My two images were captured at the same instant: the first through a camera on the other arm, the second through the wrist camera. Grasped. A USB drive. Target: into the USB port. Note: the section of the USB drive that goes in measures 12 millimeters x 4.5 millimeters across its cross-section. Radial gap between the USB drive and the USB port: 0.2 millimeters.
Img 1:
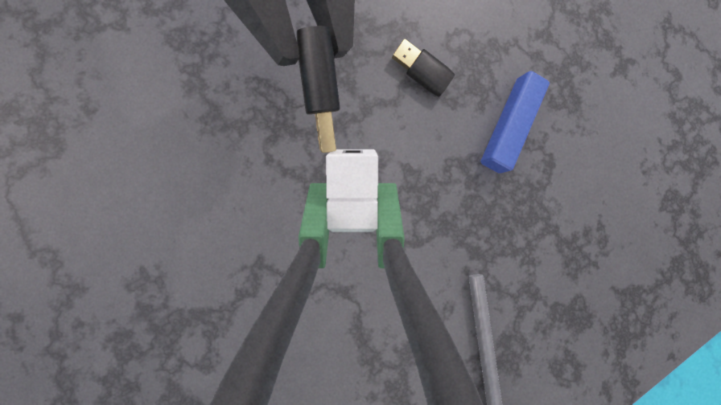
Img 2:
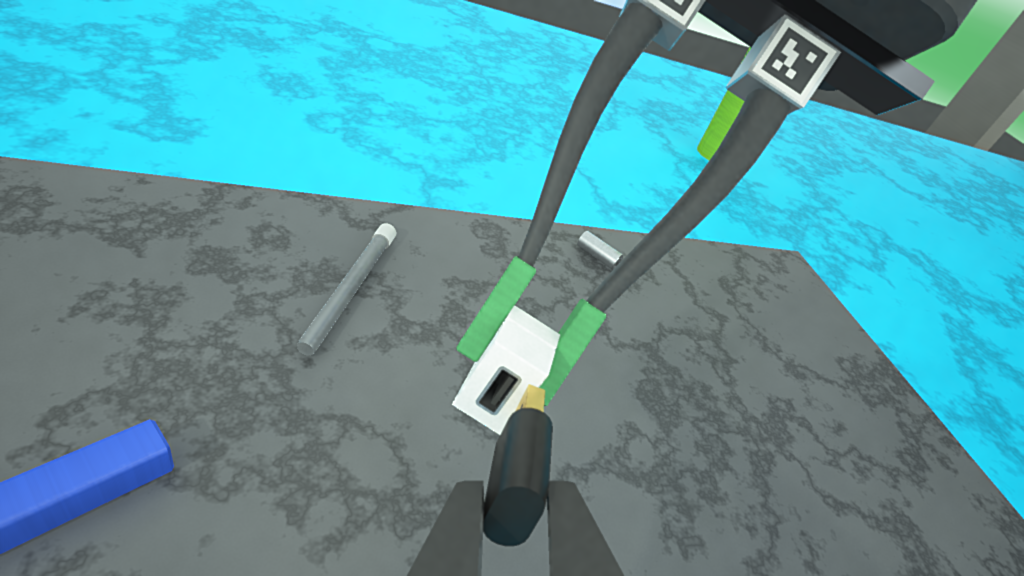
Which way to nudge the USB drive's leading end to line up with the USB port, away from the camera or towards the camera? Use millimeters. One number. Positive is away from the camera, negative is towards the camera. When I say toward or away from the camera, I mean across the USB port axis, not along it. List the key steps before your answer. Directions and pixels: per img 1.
Img 1: leading end at [327, 150], USB port at [352, 151]
Img 2: leading end at [527, 404], USB port at [498, 391]
Let g be the gap along the axis, d the offset away from img 1's camera, and s the offset to the right in img 1
s ≈ -8.0 mm
In img 1 it looks 0.3 mm out along the axis: 1.0 g + 0.08 d = 0.3
In img 2 it looks 0.1 mm out along the axis: 0.57 g + 0.82 d - 0.11 s = 0.1
Solving: g = 0.4 mm, d = -1.2 mm
Answer: 1.2

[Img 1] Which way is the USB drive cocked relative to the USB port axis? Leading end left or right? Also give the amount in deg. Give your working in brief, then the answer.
Leading end at [327, 150]
30 mm back along its center line: [314, 52]
If it were straight, that would be at [326, 51]
The difference has a component of 11.3 px left
At about 3.32 px/mm, that's 11.3 / 3.32 = 3.4 mm
Its rear end leans asin(3.4 / 30) = 7° that way, so its leading end points right
Answer: right, 7 degrees

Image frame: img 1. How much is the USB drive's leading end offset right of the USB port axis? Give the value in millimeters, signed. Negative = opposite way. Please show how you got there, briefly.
Leading end at [327, 150], USB port at [352, 151]
Gap along the axis ≈ 0.4 mm
Pushed straight in, it lands at [327, 152]
Its miss has a component of 24.9 px left
Scale that way ≈ 3.13 px/mm
Offset = 24.9 / 3.13 = 8.0 mm
Answer: -8.0

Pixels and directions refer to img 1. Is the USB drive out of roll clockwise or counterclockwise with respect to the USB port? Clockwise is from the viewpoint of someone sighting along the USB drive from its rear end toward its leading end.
counterclockwise

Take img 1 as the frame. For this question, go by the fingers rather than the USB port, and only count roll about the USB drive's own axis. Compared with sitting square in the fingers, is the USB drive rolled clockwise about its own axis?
yes
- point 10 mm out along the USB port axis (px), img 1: [352, 120]
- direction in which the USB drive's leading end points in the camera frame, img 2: [0.11, -0.42, 0.90]
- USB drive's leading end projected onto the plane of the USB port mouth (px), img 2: [528, 403]

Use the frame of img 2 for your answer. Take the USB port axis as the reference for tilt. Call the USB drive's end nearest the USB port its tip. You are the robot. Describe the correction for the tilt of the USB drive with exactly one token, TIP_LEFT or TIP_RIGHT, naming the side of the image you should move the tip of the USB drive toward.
TIP_RIGHT

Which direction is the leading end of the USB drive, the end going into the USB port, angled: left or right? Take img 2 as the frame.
left
